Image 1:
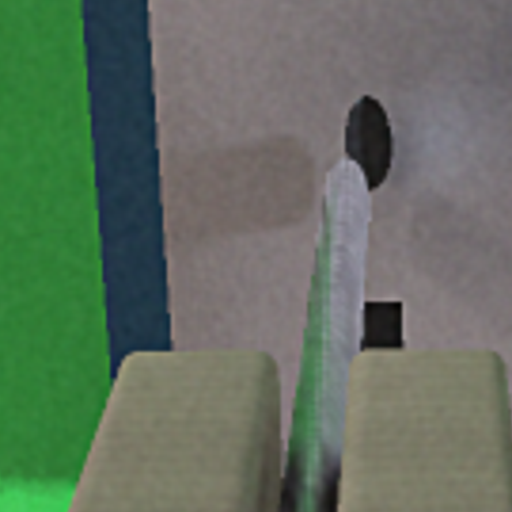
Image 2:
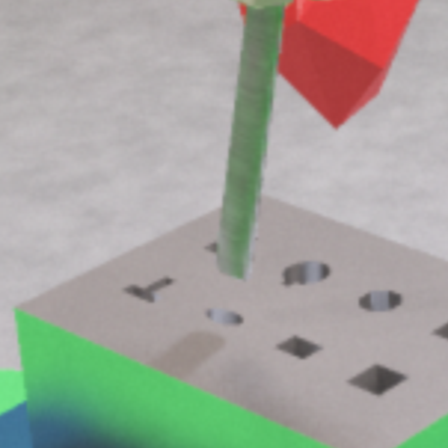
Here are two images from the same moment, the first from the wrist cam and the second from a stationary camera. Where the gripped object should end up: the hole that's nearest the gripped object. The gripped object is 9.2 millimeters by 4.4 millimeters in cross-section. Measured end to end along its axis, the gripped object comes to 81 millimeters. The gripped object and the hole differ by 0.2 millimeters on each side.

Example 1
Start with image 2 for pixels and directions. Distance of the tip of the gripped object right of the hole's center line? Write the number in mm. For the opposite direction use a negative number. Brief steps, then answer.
Tip at [232, 273], hole at [224, 316]
Gap along the axis ≈ 10.7 mm
Pushed straight in, it lands at [236, 322]
Its miss has a component of 11.7 px right
Scale that way ≈ 5.2 px/mm
Offset = 11.7 / 5.2 = 2.2 mm
So: 2.2
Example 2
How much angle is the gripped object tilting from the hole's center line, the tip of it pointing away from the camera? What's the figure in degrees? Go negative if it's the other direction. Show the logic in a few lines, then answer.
If it were straight, the gripped object would be seen about 63° from end-on
It's seen about 66° from end-on
Its rear end leans 66 - 63 = 3° farther from the camera, so its tip points closer to the camera
So: -3
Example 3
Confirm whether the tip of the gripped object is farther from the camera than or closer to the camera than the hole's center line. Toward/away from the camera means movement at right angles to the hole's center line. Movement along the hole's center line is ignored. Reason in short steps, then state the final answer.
Image 2: tip at [232, 273], hole at [224, 316]
Image 1: tip at [346, 202], hole at [368, 143]
Let g be the gap along the axis, d the offset away from image 2's camera, and s the offset to the right in image 2
s ≈ 2.3 mm
In image 2 it looks 8.2 mm out along the axis: 0.88 g + 0.47 d = 8.2
In image 1 it looks 5.4 mm out along the axis: 0.29 g - 0.95 d - 0.08 s = 5.4
Solving: g = 10.7 mm, d = -2.6 mm
So: closer
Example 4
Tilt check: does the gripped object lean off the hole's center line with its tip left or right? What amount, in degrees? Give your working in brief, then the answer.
Tip at [232, 273]
50 mm back along its center line: [263, 28]
If it were straight, that would be at [210, 32]
The difference has a component of 52.9 px right
At about 5.47 px/mm, that's 52.9 / 5.47 = 9.7 mm
Its rear end leans asin(9.7 / 50) = 11° that way, so its tip points left
So: left, 11 deg
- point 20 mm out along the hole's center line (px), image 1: [323, 189]
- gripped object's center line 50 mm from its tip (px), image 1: [323, 433]
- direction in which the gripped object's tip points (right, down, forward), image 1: [-0.04, -0.35, 0.93]
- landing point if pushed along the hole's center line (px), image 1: [369, 177]
